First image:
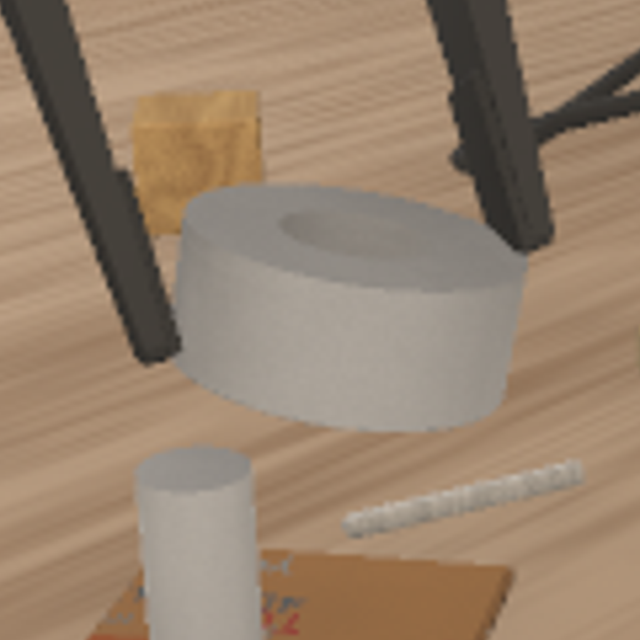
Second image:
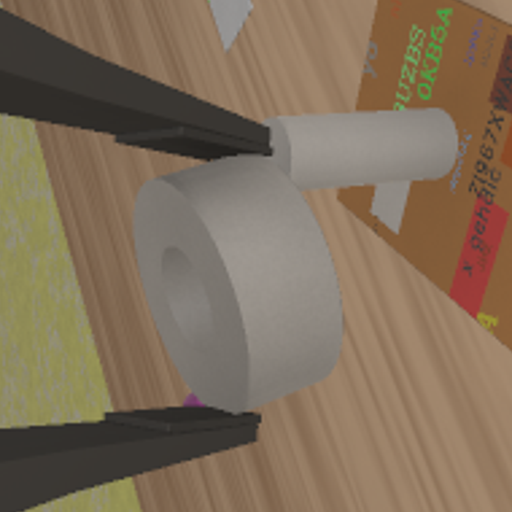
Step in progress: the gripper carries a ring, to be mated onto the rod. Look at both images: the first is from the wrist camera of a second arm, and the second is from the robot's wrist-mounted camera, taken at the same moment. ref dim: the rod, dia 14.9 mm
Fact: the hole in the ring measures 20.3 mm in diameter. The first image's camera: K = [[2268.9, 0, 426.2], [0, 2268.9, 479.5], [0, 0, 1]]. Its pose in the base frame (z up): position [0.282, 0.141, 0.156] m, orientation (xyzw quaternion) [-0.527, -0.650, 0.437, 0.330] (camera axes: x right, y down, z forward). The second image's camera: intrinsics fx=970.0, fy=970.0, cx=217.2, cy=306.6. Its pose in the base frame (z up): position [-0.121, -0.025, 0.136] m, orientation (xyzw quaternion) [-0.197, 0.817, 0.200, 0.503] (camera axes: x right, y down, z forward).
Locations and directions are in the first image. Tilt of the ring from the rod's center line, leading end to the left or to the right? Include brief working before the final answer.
Leading end at (336, 368)
10 mm back along its center line: (347, 297)
If it were straight, that would be at (332, 296)
The difference has a component of 14.7 px to the right
At about 7.67 px/mm, that's 14.7 / 7.67 = 1.9 mm
Its rear end leans asin(1.9 / 10) = 11° that way, so its leading end points to the left
=> left

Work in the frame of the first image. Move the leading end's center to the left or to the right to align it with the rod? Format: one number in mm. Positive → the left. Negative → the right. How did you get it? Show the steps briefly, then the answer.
Leading end at (336, 368), rod at (193, 468)
Gap along the axis ≈ 7.1 mm
Pushed straight on, it lands at (338, 418)
Its miss has a component of 148.2 px to the right
Scale that way ≈ 7.7 px/mm
Offset = 148.2 / 7.7 = 19.2 mm
=> 19.2

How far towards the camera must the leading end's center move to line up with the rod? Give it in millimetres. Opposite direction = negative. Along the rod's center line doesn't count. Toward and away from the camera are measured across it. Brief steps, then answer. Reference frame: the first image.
The first image: leading end at (336, 368), rod at (193, 468)
The second image: leading end at (275, 268), rod at (272, 155)
Let g be the gap along the axis, d the offset away from the first image's camera, and s the offset to the right in the first image
s ≈ 19.3 mm
In the first image it looks 11.7 mm out along the axis: 0.92 g + 0.39 d - 0.01 s = 11.7
In the second image it looks 0.9 mm out along the axis: 0.88 g - 0.47 d + 0.06 s = 0.9
Solving: g = 7.1 mm, d = 13.8 mm
=> 13.8
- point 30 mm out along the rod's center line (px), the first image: (175, 242)
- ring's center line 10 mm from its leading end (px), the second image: (228, 285)
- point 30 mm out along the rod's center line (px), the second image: (129, 165)
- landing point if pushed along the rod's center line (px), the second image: (308, 264)

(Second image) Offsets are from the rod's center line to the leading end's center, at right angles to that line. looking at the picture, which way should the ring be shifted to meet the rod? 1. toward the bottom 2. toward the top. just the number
2

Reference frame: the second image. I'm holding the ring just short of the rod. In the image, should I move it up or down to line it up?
up
